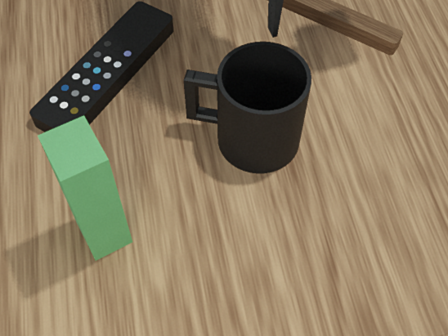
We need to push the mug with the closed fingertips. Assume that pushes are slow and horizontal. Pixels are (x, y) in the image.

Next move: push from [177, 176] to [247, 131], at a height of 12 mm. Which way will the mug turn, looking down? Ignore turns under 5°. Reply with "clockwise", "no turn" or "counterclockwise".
no turn
